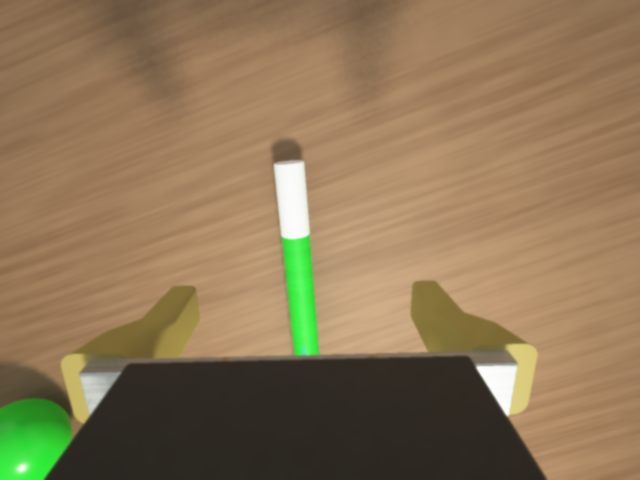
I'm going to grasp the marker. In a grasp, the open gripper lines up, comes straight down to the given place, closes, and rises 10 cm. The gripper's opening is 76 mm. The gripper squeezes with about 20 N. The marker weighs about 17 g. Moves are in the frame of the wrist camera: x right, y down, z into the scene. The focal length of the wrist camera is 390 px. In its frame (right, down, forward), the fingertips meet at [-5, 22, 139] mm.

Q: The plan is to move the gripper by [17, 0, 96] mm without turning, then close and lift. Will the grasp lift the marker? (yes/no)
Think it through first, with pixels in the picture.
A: Open fingertips: [276, 278] and [402, 275]
Their height above the table: 3 mm
Way in: clear.
The fingers overlap it by 13 mm from their tips.
Width at the pads: 15 mm
Once gripped, the pads press on it head-on.
Weight: about 17 g
Center of mass: [300, 281], 0 mm horizontally from the middle of where it's gripped
The pads can hold that.
Answer: yes

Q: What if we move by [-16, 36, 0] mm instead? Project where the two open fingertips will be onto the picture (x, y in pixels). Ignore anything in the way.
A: [154, 405] and [367, 400]
